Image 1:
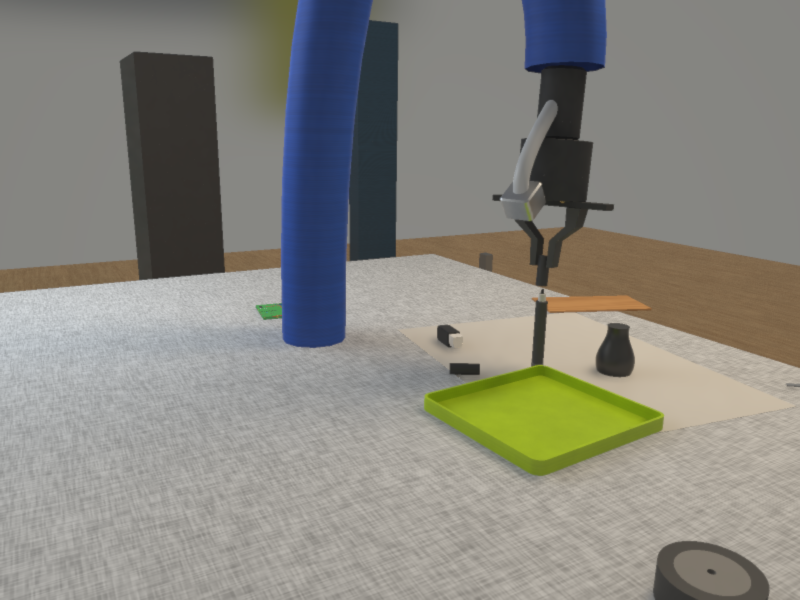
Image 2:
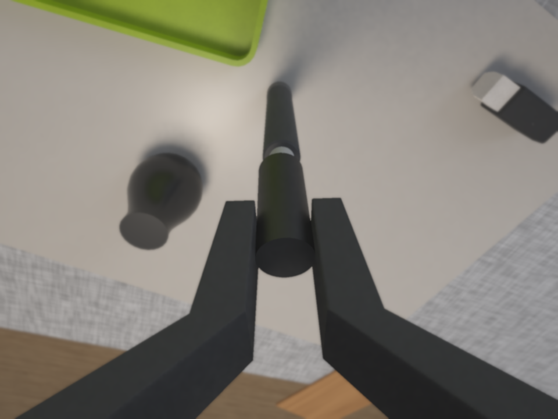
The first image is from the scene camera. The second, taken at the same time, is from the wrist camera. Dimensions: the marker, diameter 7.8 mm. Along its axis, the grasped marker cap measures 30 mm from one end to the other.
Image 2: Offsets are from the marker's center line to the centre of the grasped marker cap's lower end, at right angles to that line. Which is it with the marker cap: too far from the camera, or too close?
Too close to the camera, 4.2 mm.

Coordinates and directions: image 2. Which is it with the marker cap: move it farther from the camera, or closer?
Move it farther from the camera, 4.2 mm.

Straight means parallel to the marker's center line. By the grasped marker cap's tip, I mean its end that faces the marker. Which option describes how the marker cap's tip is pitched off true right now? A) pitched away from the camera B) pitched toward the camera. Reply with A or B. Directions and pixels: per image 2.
B

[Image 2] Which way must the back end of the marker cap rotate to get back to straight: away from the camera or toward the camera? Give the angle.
Toward the camera, 6°

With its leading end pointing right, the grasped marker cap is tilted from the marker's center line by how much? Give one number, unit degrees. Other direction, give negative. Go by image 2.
-1

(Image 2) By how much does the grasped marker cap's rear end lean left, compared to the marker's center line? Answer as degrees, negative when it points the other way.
-1
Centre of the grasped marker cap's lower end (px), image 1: [541, 285]
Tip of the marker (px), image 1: [542, 289]
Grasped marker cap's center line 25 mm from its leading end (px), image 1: [544, 260]
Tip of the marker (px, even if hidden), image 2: [282, 177]
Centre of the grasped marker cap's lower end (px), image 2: [280, 171]
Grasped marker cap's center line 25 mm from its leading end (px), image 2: [284, 240]
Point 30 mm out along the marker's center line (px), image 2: [284, 249]
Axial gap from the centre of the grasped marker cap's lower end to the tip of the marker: 4.2 mm
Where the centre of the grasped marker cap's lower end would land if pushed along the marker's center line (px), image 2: [280, 164]
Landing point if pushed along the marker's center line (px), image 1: [541, 289]

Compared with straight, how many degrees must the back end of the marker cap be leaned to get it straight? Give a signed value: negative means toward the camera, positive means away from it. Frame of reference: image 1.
-6°

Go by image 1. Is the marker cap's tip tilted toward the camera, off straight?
Yes.
